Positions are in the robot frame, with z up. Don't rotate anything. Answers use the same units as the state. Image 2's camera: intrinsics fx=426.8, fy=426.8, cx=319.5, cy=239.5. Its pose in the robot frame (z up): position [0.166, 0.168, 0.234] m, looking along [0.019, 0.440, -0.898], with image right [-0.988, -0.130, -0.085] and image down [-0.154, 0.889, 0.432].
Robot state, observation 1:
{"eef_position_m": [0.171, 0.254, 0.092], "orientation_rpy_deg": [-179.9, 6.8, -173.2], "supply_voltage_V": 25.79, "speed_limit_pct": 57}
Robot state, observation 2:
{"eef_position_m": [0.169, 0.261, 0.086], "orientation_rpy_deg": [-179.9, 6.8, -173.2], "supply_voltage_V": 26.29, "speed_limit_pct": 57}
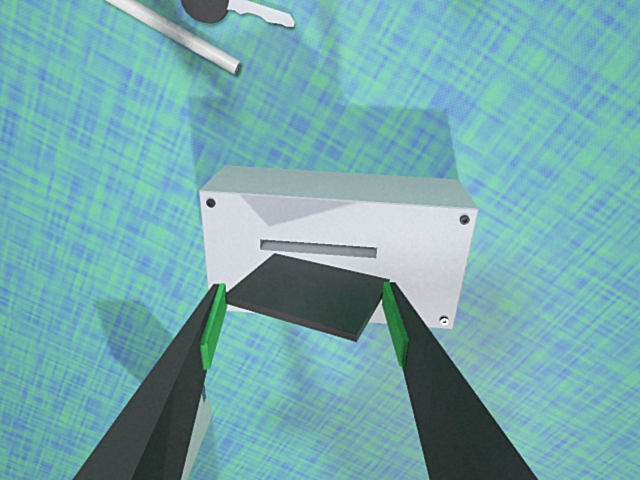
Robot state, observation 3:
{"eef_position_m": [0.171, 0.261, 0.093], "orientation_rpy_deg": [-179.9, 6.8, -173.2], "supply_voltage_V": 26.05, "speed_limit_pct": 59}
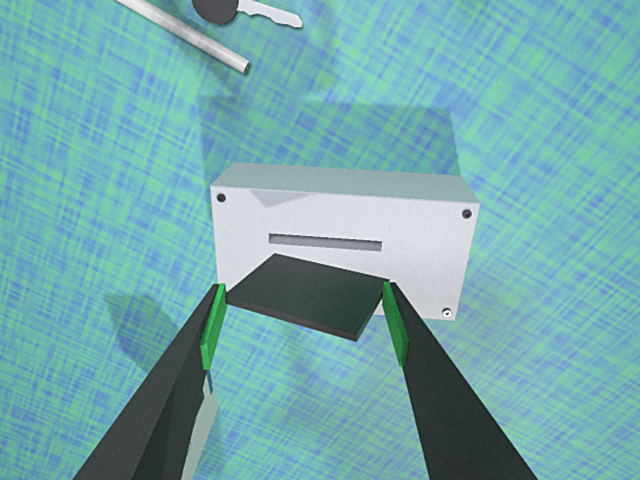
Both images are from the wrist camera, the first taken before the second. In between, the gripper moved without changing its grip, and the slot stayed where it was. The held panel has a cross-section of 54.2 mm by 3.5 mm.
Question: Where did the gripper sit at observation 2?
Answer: [0.169, 0.261, 0.086]

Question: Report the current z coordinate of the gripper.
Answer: 0.093

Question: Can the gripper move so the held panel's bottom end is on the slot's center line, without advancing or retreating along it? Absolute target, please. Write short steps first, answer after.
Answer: Now at [0.171, 0.261, 0.093]
Move by [0.004, 0.002, 0.000]
x: 0.171 + 0.004 = 0.175
y: 0.261 + 0.002 = 0.263
z: 0.093 + 0.000 = 0.093
Final answer: [0.175, 0.263, 0.093]
